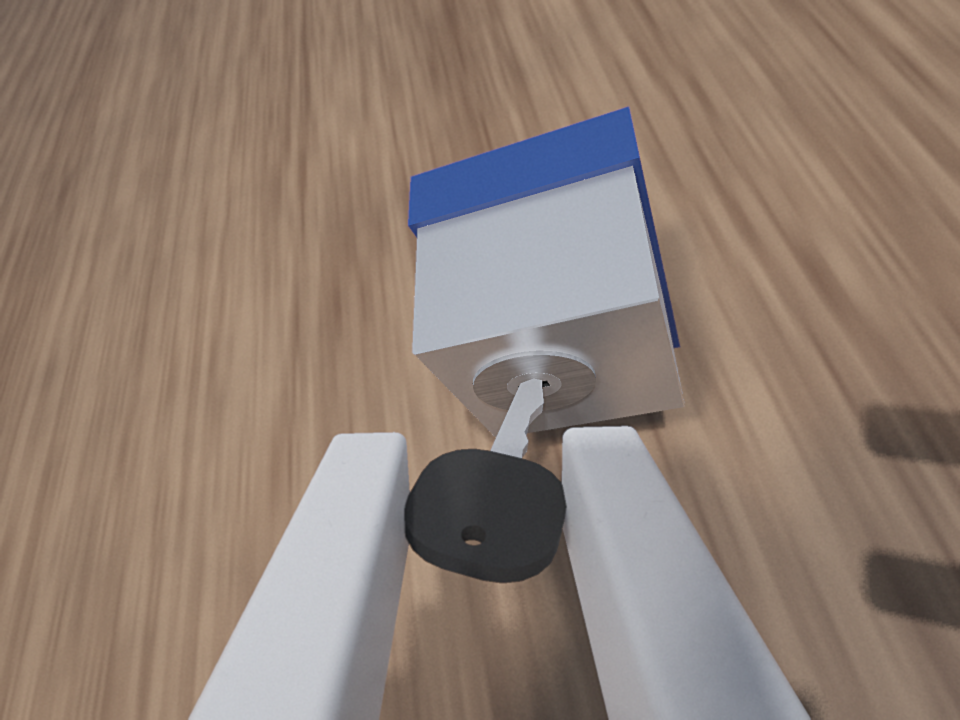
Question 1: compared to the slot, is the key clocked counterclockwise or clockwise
clockwise
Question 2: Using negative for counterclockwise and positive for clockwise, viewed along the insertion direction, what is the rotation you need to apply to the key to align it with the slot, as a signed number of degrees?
-20.8°
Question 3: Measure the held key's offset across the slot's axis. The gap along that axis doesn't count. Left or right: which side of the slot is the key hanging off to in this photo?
right
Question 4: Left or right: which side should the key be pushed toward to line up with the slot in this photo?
left
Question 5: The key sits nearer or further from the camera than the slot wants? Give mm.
Nearer, 2.8 mm.
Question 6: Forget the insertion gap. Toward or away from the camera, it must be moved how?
Away from the camera
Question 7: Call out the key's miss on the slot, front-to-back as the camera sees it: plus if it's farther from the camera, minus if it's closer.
-2.8 mm
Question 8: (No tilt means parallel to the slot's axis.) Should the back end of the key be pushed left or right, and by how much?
Right, 14.2°
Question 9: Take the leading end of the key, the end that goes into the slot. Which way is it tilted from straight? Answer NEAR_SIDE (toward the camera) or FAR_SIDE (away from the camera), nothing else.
FAR_SIDE
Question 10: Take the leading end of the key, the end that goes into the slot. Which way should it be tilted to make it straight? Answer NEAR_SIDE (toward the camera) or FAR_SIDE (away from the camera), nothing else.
NEAR_SIDE
